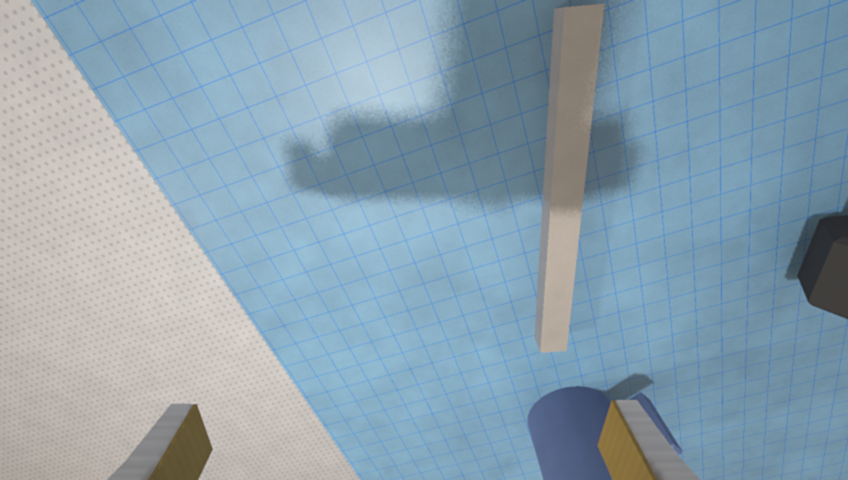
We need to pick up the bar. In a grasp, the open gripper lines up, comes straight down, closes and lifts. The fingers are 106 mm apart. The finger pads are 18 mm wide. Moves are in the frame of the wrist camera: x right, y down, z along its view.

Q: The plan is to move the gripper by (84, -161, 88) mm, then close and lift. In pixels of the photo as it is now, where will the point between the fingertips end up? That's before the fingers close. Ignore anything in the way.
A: (587, 8)

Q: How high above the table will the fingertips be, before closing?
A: 9 mm

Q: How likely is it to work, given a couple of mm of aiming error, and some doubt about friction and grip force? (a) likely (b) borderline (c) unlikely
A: a

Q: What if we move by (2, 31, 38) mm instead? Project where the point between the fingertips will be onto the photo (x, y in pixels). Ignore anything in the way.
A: (418, 461)

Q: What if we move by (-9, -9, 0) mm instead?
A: (371, 392)

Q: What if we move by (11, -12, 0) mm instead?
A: (449, 380)

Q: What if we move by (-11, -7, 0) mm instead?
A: (364, 398)

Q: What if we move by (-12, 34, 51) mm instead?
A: (381, 452)
